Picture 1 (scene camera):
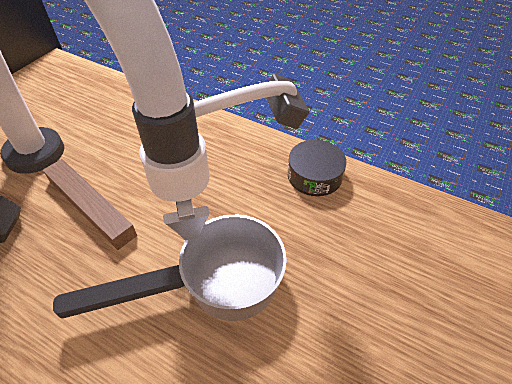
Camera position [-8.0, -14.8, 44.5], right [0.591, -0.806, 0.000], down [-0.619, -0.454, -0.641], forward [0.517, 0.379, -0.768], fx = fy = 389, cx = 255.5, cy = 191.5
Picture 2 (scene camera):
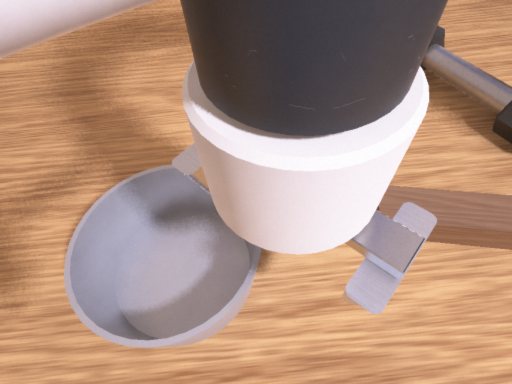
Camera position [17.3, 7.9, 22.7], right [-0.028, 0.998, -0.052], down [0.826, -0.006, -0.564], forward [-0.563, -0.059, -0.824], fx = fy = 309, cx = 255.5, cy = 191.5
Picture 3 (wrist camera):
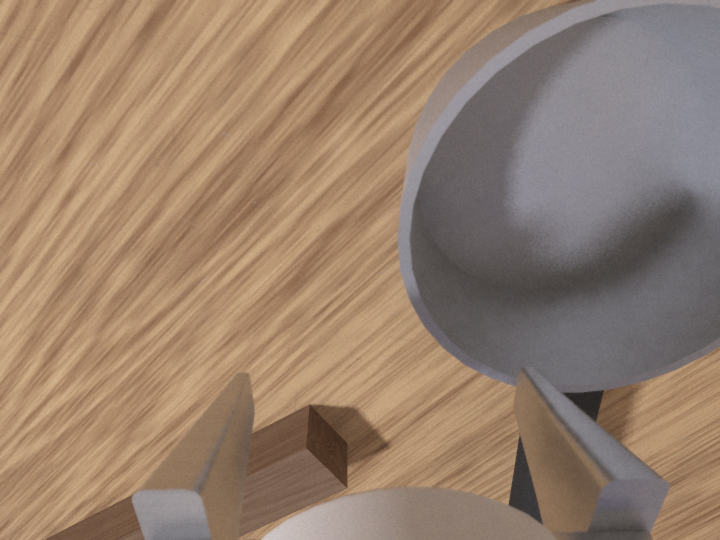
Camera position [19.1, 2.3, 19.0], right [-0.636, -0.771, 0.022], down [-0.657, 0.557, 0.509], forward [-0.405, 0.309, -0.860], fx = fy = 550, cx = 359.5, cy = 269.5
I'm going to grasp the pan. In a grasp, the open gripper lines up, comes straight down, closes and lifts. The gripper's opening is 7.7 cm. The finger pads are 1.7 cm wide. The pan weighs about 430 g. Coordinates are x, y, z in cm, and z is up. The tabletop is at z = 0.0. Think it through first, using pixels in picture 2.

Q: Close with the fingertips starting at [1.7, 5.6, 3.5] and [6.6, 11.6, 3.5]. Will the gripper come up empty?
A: Open fingertips: [244, 166] and [326, 219]
Their height above the table: 3.5 cm
Way in: a finger hits the pan at [248, 152].
Answer: Yes
